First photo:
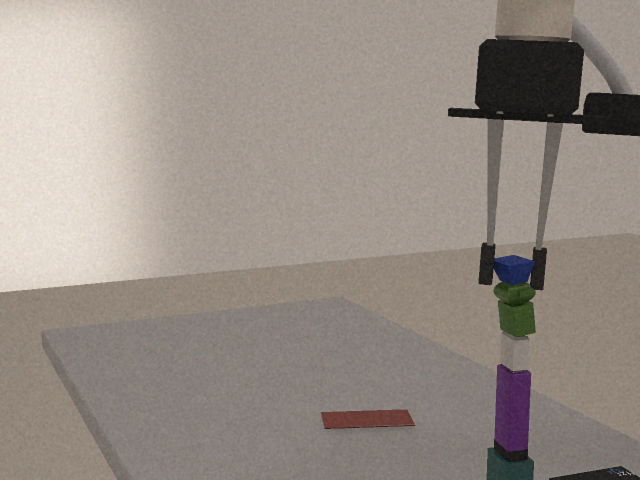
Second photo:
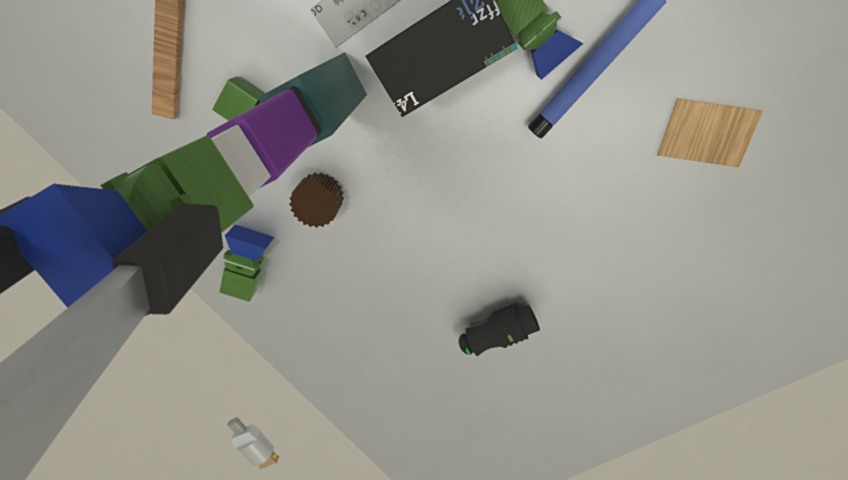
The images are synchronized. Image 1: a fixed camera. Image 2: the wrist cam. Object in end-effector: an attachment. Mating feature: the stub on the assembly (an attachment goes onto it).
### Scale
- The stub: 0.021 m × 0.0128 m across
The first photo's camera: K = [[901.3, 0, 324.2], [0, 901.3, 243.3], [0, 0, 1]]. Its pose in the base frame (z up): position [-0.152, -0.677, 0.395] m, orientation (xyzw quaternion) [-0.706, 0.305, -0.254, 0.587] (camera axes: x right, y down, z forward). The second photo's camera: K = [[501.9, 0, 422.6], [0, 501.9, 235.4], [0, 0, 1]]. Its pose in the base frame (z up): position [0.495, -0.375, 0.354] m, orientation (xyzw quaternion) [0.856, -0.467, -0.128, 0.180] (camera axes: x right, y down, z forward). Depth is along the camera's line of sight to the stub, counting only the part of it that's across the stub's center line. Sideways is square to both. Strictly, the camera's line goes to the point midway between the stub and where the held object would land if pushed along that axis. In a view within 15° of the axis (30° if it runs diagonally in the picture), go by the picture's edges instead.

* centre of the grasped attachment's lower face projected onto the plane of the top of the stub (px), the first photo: (517, 333)
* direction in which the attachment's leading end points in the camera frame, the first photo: [0.12, 0.98, 0.17]
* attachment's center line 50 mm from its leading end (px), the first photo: (511, 265)
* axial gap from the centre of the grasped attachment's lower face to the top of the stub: 1.6 mm
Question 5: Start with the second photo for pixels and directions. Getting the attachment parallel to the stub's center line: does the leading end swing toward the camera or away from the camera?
away
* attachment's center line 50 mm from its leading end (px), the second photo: (88, 258)
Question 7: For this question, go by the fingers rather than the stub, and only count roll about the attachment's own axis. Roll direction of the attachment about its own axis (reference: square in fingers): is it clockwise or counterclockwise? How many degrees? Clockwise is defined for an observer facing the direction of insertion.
counterclockwise, 30°
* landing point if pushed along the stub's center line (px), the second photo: (214, 179)
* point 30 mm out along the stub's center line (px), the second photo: (158, 220)
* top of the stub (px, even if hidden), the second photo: (209, 181)
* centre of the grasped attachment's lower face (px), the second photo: (212, 181)
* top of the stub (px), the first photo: (515, 333)
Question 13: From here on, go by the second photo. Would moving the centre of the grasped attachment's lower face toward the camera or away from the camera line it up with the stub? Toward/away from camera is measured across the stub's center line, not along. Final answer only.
away
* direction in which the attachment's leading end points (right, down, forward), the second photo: [0.17, -0.43, 0.88]
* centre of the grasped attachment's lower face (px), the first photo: (517, 331)
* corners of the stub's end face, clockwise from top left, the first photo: (502, 330), (516, 329), (528, 336), (514, 337)
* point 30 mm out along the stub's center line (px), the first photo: (517, 293)
